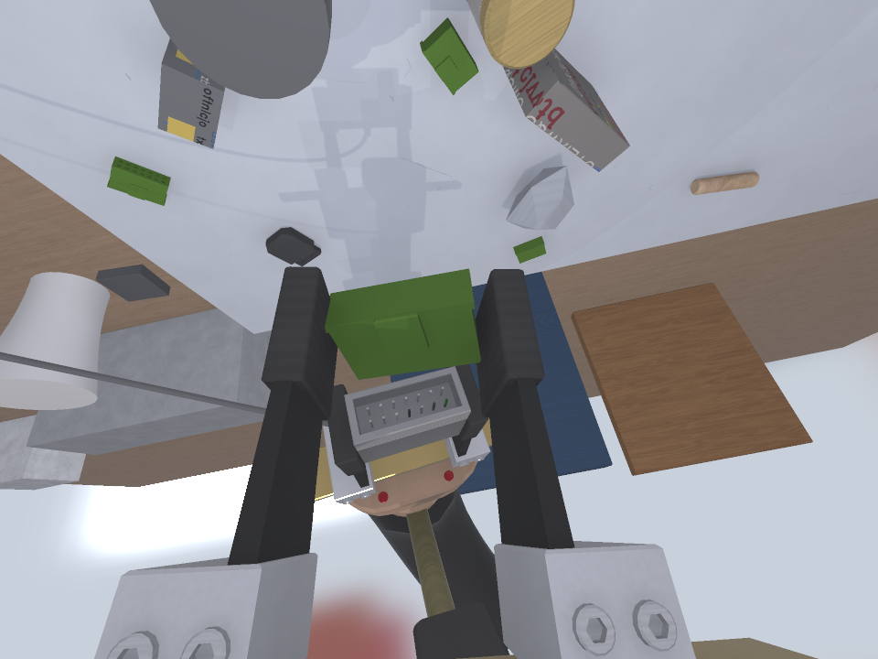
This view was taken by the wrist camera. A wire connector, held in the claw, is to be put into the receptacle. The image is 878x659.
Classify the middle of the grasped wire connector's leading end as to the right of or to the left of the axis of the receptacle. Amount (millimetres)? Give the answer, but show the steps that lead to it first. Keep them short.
Leading end at (419, 355), receptacle at (407, 402)
Gap along the axis ≈ 24.6 mm
Pushed straight in, it lands at (416, 387)
Its miss has a component of 8.7 px to the right
Scale that way ≈ 3.11 px/mm
Offset = 8.7 / 3.11 = 2.8 mm
=> 2.8 mm right
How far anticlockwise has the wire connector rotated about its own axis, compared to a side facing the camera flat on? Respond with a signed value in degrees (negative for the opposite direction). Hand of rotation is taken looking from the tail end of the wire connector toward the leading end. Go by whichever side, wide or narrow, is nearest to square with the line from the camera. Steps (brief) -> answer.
Across its leading end, its midline runs from (361, 364) to (479, 346)
Square to the camera, that would run from (361, 377) to (475, 333)
So it's rolled about 17° clockwise
=> -17
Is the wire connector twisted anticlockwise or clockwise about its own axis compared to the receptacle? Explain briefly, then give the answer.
Across its leading end, its midline runs from (361, 364) to (479, 346)
Matched to the receptacle, that would run from (361, 376) to (475, 334)
So it's rolled about 15° clockwise
=> Clockwise
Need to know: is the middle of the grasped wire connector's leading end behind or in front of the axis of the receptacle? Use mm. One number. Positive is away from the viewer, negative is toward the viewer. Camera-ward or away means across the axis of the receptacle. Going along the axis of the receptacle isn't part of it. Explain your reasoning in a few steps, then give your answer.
Leading end at (419, 355), receptacle at (407, 402)
Gap along the axis ≈ 24.6 mm
Pushed straight in, it lands at (416, 387)
Its miss has a component of 15.1 px away from the viewer
Scale that way ≈ 2.99 px/mm
Offset = 15.1 / 2.99 = 5.1 mm
=> 5.1
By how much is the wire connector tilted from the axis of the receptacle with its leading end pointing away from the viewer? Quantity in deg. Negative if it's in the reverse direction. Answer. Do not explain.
-14
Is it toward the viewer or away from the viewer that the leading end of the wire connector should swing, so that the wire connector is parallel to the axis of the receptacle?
Away
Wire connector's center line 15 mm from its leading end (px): (404, 316)
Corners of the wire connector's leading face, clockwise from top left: (363, 348), (477, 331), (481, 363), (358, 380)
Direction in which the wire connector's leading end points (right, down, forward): [0.20, 0.67, 0.71]
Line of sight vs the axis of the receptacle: 18 deg
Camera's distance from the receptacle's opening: 11.8 cm
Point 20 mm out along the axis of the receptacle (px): (407, 379)
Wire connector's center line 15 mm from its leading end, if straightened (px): (420, 327)
